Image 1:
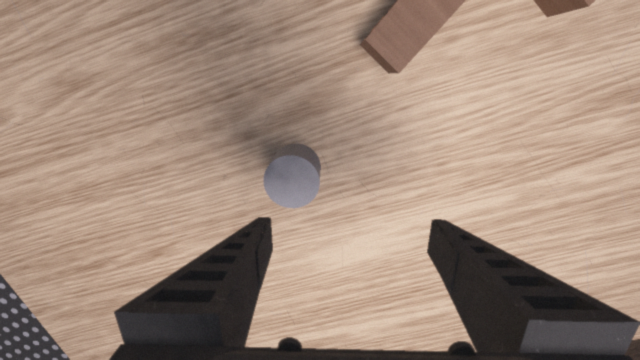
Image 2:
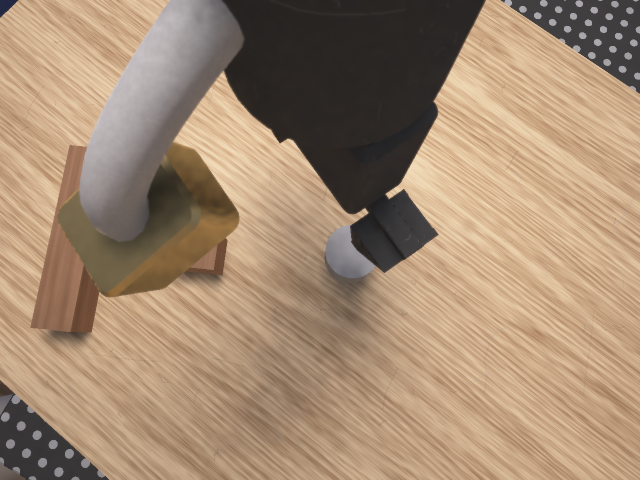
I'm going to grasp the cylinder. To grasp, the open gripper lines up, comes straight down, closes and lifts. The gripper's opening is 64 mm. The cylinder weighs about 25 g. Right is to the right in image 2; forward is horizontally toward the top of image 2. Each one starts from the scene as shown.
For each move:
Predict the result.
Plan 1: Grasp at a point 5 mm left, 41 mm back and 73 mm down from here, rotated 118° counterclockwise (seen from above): A finger hits the cylinder on the way in.
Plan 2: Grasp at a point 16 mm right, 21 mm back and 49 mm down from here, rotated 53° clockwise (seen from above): The fingers miss it, and close on air.
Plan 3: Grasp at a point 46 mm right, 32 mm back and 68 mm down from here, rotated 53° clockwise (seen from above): The fingers miss it, and close on air.
